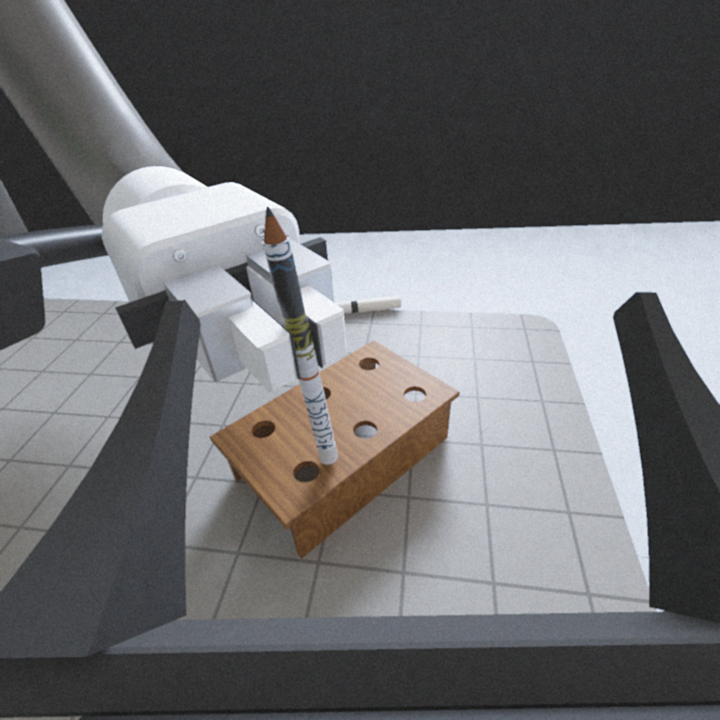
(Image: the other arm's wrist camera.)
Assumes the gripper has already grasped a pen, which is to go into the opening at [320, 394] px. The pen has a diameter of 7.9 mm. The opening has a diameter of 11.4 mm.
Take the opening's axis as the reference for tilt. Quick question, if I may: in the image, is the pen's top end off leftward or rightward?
It is off 3° leftward.
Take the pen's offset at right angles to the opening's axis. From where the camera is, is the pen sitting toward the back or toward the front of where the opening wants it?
front
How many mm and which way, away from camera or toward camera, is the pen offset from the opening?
43 mm toward the camera.
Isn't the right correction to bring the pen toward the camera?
No
